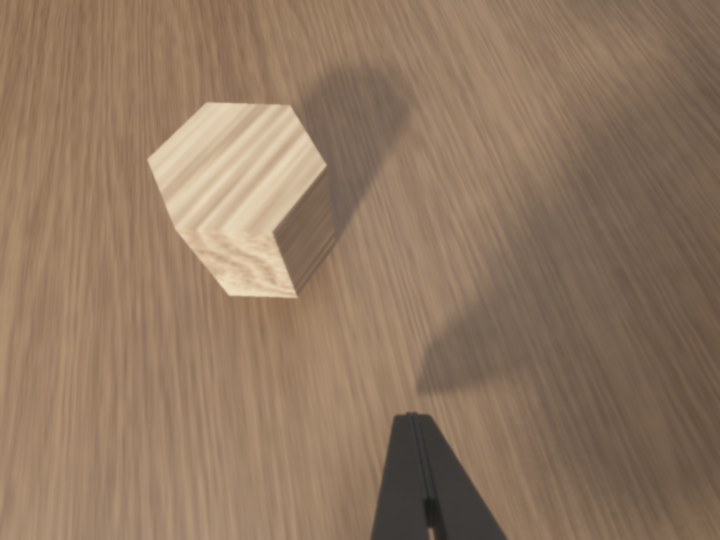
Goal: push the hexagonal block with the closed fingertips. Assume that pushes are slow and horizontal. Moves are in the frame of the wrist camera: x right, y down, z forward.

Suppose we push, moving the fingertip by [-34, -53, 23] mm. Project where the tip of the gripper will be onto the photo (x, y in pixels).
[289, 222]

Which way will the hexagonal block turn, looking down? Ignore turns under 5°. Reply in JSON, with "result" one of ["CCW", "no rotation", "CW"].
{"result": "CCW"}
